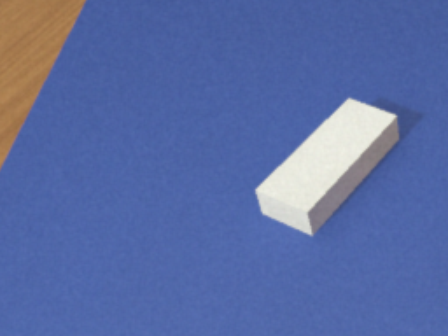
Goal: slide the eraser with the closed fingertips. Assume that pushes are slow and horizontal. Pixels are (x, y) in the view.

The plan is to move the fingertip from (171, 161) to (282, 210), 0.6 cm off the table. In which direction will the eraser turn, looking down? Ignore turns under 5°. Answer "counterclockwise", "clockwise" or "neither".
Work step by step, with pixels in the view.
In the view, it goes mostly right.
The center of mass is at (331, 162).
The push's line passes below the center of mass.
Pushing right, below the center of mass, turns it counterclockwise.
Answer: counterclockwise
